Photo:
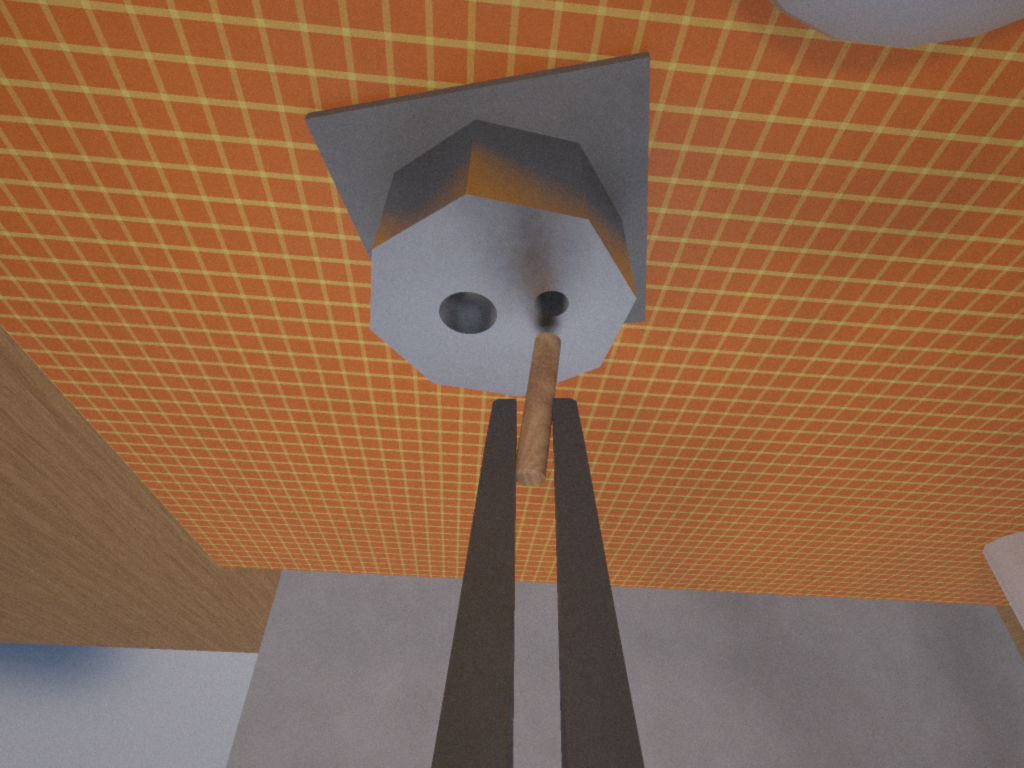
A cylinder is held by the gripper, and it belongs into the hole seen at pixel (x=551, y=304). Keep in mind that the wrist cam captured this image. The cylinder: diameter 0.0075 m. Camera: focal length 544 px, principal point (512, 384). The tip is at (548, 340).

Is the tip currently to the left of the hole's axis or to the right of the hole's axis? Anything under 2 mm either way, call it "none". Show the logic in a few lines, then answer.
Tip at (548, 340), hole at (551, 304)
Gap along the axis ≈ 3.1 mm
Pushed straight in, it lands at (547, 332)
Its miss has a component of 4.5 px to the left
Scale that way ≈ 3.61 px/mm
Offset = 4.5 / 3.61 = 1.2 mm
=> none
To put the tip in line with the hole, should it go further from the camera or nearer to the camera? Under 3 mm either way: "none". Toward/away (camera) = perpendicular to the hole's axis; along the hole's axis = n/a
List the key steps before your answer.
Tip at (548, 340), hole at (551, 304)
Gap along the axis ≈ 3.1 mm
Pushed straight in, it lands at (547, 332)
Its miss has a component of 28.1 px further from the camera
Scale that way ≈ 2.59 px/mm
Offset = 28.1 / 2.59 = 10.8 mm
=> nearer
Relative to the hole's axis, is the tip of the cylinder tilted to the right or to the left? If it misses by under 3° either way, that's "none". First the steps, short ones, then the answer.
Tip at (548, 340)
30 mm back along its center line: (536, 427)
If it were straight, that would be at (550, 428)
The difference has a component of 14.6 px to the left
At about 4.04 px/mm, that's 14.6 / 4.04 = 3.6 mm
Its tail end leans asin(3.6 / 30) = 7° that way, so its tip points to the right
=> right
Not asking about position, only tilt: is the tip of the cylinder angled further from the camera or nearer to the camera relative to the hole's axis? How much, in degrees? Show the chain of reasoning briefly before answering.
Tip at (548, 340)
30 mm back along its center line: (536, 427)
If it were straight, that would be at (550, 428)
The difference has a component of 0.9 px nearer to the camera
At about 2.29 px/mm, that's 0.9 / 2.29 = 0.4 mm
Its tail end leans asin(0.4 / 30) = 1° that way, so its tip points further from the camera
=> 1° further
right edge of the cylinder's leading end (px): (558, 340)
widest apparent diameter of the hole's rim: 35 px
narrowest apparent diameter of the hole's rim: 26 px
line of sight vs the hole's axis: 43°
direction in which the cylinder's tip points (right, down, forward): [0.14, -0.77, 0.62]
